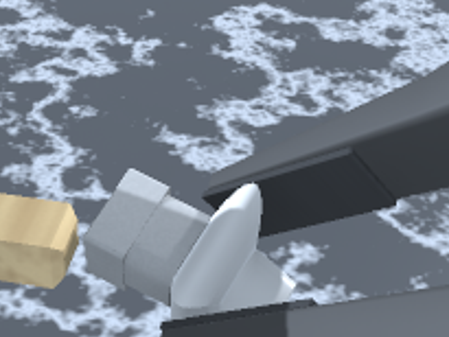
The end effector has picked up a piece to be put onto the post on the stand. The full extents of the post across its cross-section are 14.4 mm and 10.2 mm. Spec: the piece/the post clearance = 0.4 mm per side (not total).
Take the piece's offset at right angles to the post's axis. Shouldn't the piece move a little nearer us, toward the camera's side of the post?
Yes

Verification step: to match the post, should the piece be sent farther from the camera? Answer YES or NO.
NO

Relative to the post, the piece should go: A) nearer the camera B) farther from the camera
A

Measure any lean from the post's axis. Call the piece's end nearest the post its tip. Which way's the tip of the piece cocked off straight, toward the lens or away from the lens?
Away

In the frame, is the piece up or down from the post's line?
It's up from the line in the frame.

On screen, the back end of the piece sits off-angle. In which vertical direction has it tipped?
Down
